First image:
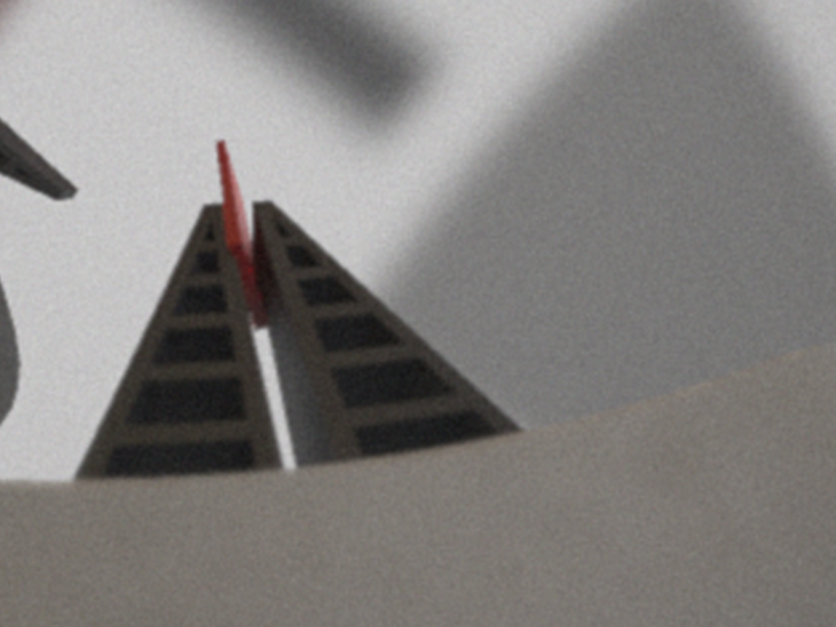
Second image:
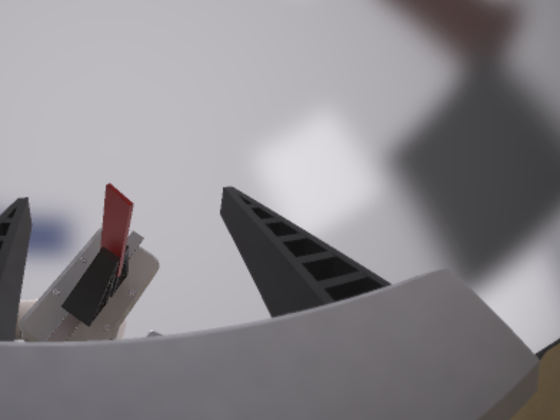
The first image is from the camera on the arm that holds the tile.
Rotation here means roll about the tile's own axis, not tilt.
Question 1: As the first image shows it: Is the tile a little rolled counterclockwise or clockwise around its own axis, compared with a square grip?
counterclockwise
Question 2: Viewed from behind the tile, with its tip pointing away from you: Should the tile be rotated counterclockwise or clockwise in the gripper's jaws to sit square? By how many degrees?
15° clockwise
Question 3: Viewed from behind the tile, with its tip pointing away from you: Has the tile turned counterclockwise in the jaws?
yes
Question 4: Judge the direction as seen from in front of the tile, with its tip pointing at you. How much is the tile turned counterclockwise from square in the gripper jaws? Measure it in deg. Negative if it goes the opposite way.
-15
